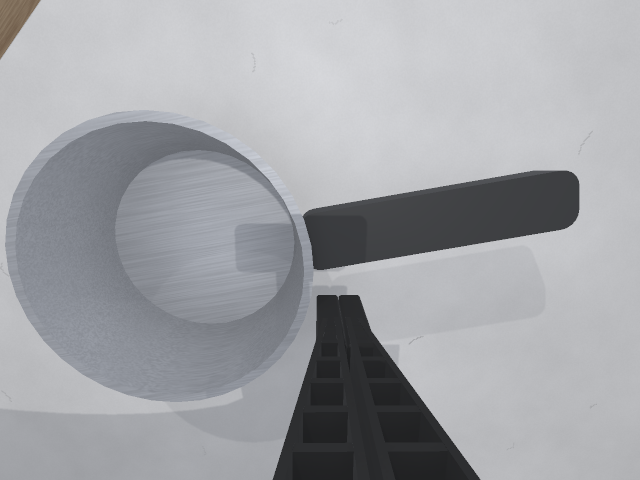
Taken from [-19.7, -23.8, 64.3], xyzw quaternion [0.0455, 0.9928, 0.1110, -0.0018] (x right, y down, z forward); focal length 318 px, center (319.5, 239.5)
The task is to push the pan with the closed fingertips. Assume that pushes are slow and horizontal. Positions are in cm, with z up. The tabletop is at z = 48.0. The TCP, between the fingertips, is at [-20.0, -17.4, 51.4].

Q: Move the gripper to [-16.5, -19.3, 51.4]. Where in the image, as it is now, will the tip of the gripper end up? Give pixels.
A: [251, 283]

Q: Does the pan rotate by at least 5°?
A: No.

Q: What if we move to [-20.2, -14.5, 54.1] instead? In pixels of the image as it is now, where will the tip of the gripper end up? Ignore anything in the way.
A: [351, 419]
